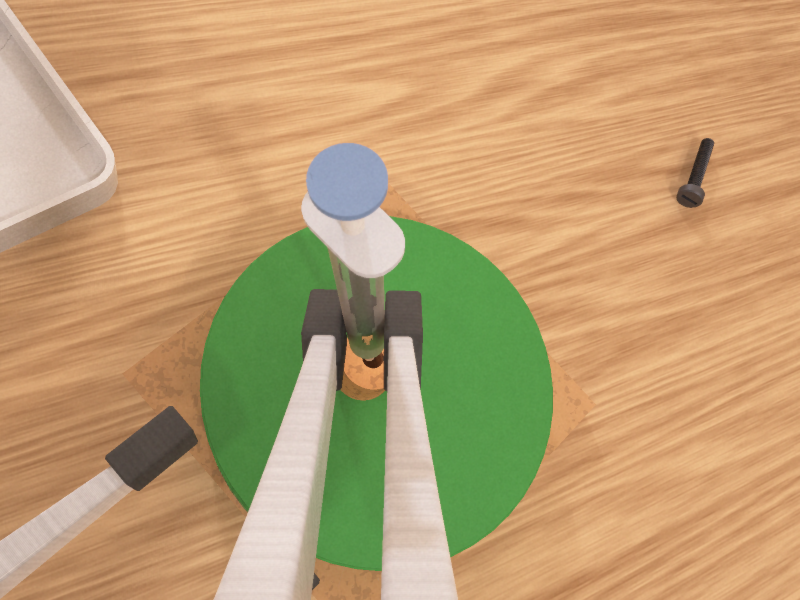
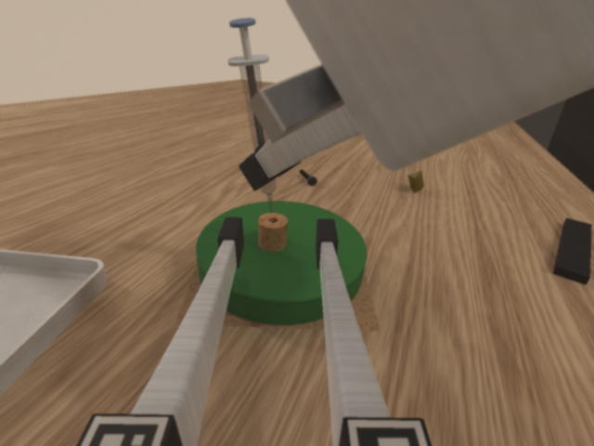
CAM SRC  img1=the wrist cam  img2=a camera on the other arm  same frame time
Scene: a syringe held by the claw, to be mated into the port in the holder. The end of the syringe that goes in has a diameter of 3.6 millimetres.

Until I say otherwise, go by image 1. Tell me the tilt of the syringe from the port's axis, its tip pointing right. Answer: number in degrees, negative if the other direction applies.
+12
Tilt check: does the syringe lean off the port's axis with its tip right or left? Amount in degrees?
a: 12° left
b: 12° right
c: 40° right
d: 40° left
b
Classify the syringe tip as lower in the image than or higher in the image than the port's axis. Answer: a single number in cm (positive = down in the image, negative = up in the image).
+0.17
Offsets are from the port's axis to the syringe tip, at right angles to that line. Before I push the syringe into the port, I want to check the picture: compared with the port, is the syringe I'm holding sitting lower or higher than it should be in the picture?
lower
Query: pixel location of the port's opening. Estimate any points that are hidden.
(372, 357)
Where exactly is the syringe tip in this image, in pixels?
(369, 356)
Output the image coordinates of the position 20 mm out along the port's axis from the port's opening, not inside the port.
(386, 340)
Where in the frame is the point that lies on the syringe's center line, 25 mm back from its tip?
(366, 332)
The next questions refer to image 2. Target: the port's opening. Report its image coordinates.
(272, 220)
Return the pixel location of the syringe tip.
(272, 210)
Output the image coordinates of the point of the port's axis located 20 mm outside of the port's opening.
(273, 192)
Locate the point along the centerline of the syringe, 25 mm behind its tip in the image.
(266, 176)
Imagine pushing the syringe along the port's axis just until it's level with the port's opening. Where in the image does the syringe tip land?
(271, 222)
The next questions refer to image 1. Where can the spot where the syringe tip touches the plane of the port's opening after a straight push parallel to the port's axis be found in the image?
(364, 363)
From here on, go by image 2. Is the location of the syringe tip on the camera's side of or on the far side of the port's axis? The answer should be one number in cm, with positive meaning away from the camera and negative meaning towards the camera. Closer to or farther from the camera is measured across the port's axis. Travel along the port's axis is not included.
-0.30
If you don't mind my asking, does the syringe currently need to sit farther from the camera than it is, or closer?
farther
